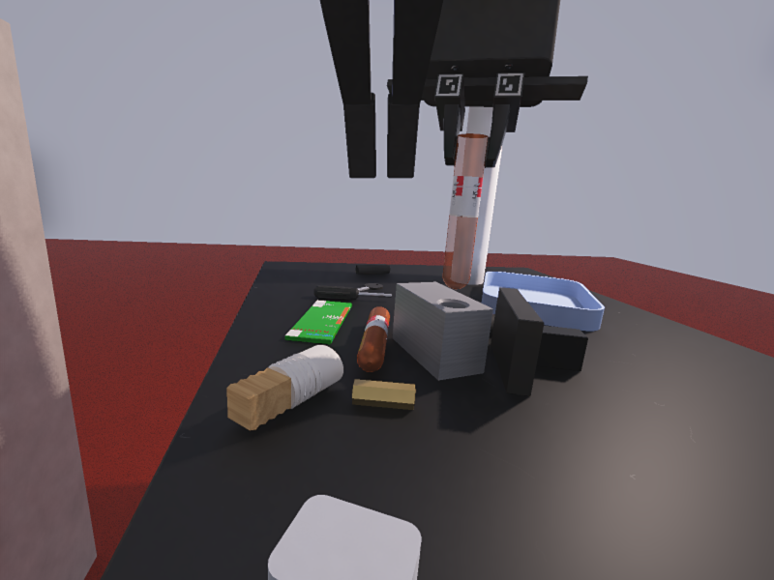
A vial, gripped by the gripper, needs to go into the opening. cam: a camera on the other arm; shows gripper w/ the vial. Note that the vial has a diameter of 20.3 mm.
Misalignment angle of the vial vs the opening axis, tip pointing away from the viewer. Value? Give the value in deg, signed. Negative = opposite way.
0

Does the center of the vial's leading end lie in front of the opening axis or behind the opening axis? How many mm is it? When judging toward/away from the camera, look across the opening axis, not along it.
Can't tell exactly from this view: somewhere between 9 mm in front and 3 mm behind. A closer look or another angle would help.

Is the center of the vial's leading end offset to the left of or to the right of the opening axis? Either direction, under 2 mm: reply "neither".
neither

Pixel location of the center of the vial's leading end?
(454, 288)

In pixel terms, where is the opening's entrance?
(453, 303)

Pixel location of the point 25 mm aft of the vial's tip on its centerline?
(458, 255)

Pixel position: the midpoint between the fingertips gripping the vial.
(469, 163)

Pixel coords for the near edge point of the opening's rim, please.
(452, 307)

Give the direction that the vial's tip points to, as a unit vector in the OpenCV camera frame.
[-0.06, 0.97, 0.25]

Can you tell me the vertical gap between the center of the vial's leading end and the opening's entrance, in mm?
12

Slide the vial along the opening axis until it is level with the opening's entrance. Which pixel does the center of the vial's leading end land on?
(453, 303)
